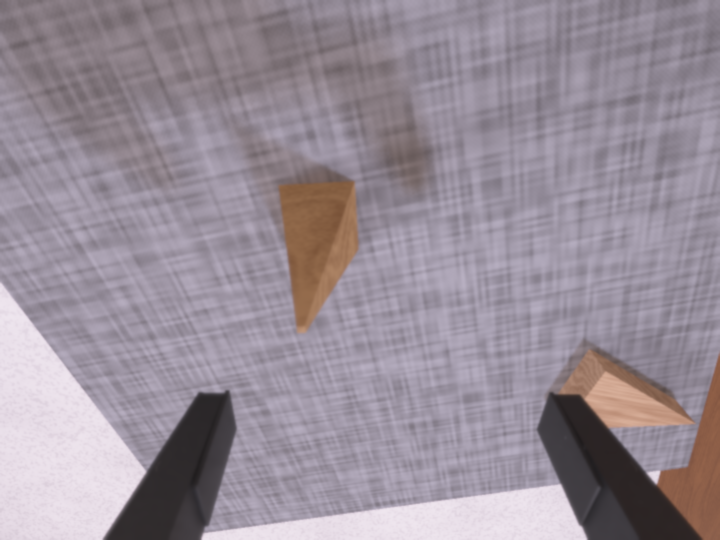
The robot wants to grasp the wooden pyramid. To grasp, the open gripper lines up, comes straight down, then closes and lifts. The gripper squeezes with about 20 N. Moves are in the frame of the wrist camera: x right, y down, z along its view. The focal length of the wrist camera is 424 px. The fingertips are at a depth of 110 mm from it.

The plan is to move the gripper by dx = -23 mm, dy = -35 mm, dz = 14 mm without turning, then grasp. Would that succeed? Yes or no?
Yes

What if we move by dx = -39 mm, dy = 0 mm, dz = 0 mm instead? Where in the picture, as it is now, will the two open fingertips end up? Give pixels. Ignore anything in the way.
(82, 409) and (393, 410)

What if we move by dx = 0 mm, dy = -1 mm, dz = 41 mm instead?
(268, 369) and (492, 370)
